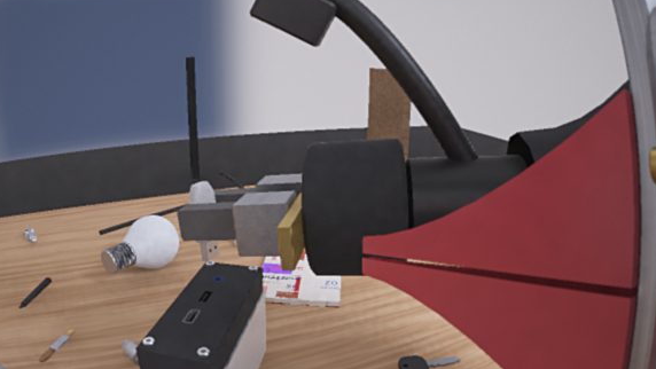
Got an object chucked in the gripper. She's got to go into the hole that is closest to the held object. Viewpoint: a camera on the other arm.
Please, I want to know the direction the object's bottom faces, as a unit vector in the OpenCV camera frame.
[0.11, 0.95, 0.29]
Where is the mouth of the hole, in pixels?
[205, 296]
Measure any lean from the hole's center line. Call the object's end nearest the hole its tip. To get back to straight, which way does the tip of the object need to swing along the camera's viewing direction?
Away from the camera
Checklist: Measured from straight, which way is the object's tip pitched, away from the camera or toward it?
The tip is pitched 5° toward the camera.
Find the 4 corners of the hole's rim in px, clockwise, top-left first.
[205, 290], [212, 291], [205, 302], [198, 301]
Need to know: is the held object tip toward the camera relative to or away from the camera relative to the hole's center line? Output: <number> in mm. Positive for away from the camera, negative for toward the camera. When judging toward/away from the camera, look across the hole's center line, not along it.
-2.4
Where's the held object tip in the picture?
[211, 257]
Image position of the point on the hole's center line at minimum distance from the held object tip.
[202, 256]
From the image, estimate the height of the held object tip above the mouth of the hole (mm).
27.3
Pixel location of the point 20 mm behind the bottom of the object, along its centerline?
[205, 225]
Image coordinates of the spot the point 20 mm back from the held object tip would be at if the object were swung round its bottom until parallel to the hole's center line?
[209, 225]
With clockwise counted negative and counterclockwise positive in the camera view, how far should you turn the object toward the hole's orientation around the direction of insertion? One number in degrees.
+13°
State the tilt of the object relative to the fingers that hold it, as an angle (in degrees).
90
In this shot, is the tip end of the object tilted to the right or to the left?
It's tilted to the right.
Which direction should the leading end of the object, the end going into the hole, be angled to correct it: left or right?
left
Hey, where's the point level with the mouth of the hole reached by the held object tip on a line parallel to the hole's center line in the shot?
[214, 297]
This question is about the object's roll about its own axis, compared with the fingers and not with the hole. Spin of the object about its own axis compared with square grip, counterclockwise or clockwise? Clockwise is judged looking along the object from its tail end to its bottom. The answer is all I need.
clockwise
